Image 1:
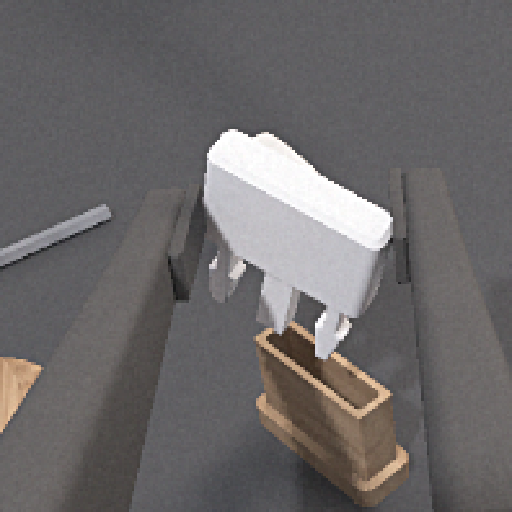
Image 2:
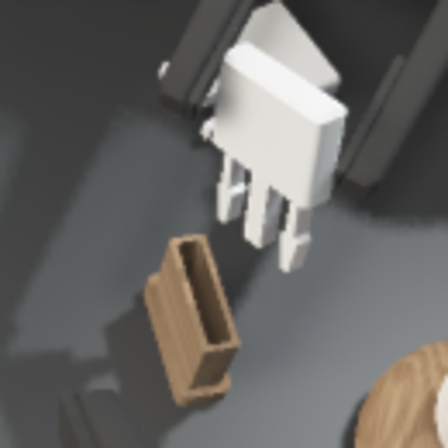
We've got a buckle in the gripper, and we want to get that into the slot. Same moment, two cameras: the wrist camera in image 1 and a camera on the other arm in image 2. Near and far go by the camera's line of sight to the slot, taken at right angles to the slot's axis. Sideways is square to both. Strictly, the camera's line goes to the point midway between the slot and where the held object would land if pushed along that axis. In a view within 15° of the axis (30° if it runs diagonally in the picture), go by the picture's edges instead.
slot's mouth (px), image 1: (321, 365)
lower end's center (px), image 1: (274, 320)
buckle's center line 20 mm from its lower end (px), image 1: (289, 251)
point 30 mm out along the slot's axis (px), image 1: (302, 238)
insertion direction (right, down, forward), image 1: [0.04, 0.72, 0.69]
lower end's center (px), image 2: (259, 240)
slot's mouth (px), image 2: (204, 291)
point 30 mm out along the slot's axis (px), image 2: (236, 210)
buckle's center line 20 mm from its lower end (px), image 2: (271, 156)
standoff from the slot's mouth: 17 mm
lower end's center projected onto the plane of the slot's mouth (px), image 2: (239, 285)
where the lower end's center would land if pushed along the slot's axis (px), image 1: (287, 389)
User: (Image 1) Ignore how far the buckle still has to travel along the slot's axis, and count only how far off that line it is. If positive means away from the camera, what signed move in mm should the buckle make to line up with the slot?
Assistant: +4 mm
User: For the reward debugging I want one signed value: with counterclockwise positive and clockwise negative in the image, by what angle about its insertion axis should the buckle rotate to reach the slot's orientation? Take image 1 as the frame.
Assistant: -19°
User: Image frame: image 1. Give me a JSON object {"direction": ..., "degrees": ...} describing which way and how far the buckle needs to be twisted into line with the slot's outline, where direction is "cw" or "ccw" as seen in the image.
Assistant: {"direction": "cw", "degrees": 19}
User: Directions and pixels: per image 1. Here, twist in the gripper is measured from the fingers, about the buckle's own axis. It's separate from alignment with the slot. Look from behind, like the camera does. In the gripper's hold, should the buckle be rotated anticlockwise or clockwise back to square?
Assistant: It should be rotated anticlockwise by 31 degrees.
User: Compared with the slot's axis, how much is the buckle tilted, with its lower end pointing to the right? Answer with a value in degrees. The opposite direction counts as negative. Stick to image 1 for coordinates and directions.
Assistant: -12
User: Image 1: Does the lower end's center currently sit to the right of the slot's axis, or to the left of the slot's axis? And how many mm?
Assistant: 7 mm left
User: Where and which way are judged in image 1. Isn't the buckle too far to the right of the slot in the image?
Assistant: No
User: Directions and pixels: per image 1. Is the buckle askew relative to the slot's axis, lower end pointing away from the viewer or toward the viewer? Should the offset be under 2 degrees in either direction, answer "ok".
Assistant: away
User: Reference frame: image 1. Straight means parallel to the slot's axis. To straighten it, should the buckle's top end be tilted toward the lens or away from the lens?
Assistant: Away from the lens, 16 degrees.
